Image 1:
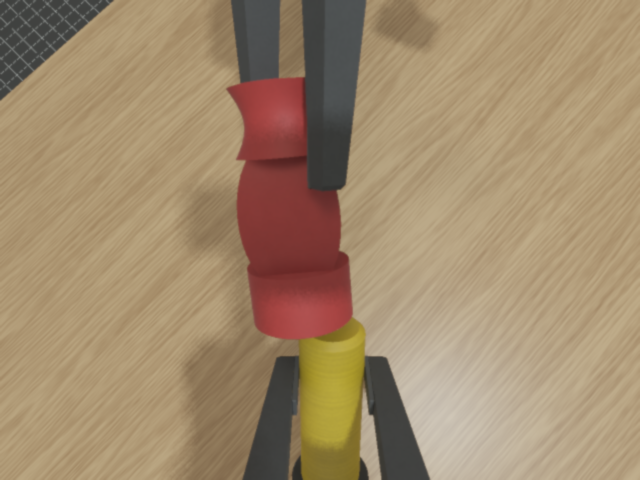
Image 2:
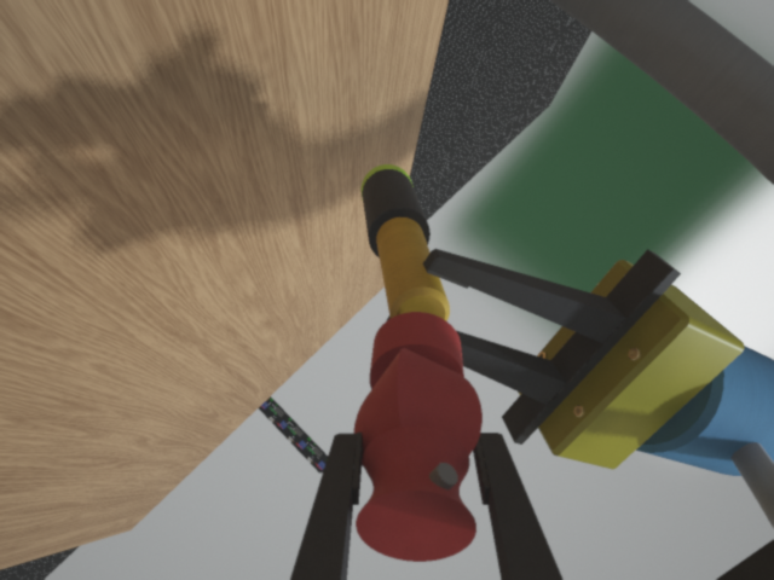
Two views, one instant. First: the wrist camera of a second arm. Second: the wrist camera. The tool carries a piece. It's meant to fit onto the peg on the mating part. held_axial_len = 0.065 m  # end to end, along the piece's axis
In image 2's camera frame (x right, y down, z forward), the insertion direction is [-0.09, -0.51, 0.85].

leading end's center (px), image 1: [303, 315]
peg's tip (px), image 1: [332, 325]
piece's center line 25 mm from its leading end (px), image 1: [295, 234]
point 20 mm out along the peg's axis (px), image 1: [332, 267]
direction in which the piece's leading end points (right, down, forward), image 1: [0.09, 0.97, 0.24]
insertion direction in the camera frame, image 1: [0.00, 0.93, 0.36]
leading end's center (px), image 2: [416, 346]
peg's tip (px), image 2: [420, 316]
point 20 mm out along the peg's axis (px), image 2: [431, 353]
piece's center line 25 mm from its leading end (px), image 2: [416, 400]
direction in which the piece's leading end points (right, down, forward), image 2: [0.06, -0.53, 0.85]
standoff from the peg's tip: 5.3 mm
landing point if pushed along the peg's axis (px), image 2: [414, 337]
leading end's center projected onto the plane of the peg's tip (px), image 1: [304, 330]
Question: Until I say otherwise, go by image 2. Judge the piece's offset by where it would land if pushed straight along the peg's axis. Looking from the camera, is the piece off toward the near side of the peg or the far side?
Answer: Far side
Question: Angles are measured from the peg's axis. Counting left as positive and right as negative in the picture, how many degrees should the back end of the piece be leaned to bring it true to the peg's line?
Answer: -9°
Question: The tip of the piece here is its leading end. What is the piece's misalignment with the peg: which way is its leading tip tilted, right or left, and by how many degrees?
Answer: Right, 9 degrees
